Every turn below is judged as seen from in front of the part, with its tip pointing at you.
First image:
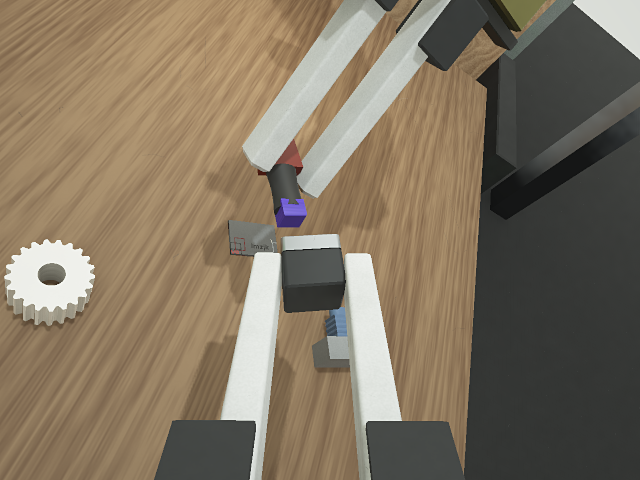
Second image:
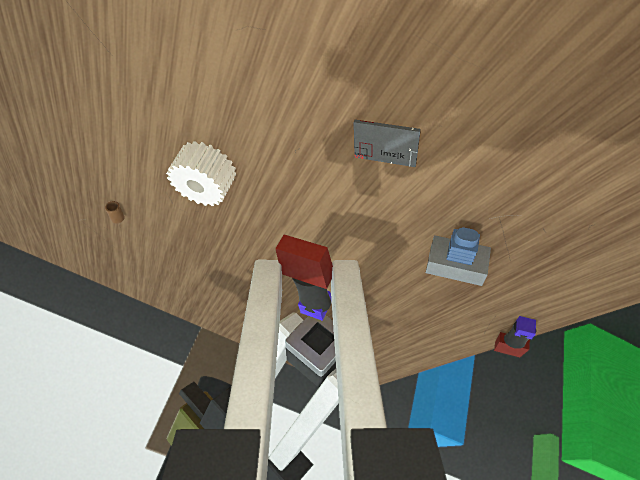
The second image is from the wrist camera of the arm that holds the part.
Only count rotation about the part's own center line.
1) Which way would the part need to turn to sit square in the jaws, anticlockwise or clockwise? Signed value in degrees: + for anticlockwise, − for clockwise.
-25
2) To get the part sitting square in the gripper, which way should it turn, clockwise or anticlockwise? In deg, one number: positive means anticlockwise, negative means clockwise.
-25
